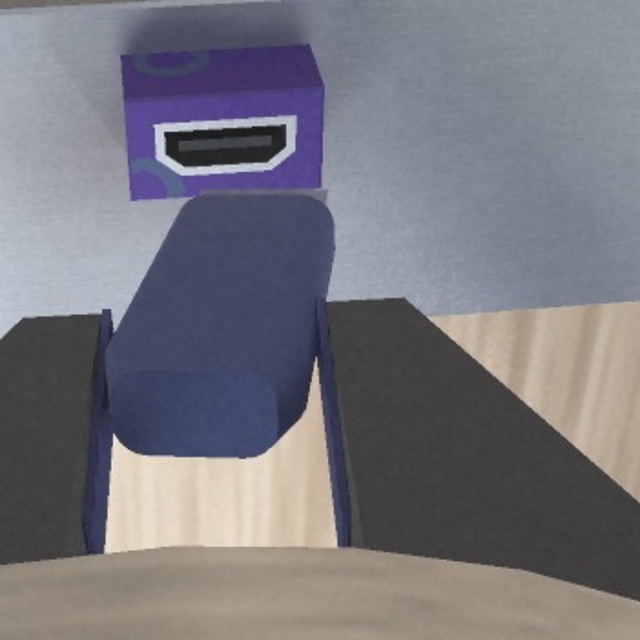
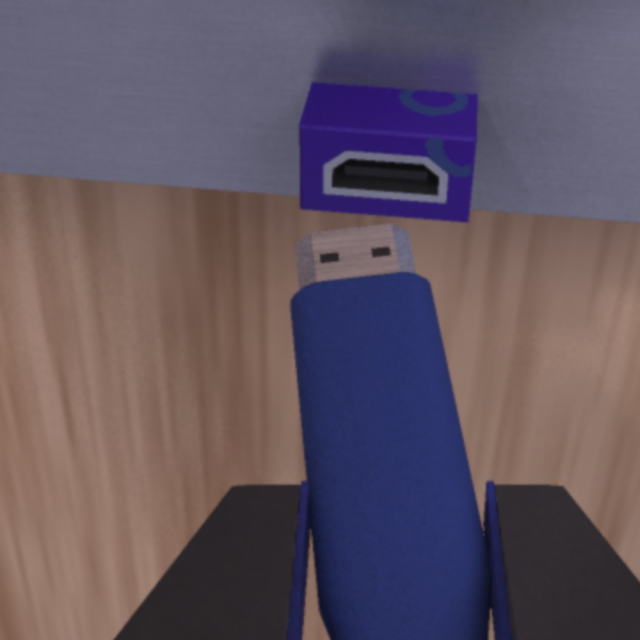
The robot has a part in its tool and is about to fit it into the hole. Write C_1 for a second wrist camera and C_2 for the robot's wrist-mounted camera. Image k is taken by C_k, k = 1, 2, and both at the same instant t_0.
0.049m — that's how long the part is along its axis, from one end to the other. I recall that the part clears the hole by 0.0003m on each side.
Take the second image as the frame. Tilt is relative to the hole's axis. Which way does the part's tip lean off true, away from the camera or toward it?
Toward
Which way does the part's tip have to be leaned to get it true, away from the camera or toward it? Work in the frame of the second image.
Away
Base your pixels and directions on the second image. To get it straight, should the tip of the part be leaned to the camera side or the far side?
Lean it 12° to the far side.
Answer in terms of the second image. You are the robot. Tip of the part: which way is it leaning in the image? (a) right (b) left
b
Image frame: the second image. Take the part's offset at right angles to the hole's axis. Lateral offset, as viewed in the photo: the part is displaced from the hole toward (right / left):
Left
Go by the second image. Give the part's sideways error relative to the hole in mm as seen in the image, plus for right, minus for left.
-3.1 mm
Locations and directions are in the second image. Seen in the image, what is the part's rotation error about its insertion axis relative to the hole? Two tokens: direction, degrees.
anticlockwise 2
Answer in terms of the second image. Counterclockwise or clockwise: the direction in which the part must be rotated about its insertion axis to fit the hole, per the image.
clockwise
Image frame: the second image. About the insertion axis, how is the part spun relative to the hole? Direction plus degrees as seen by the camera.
CCW 2°
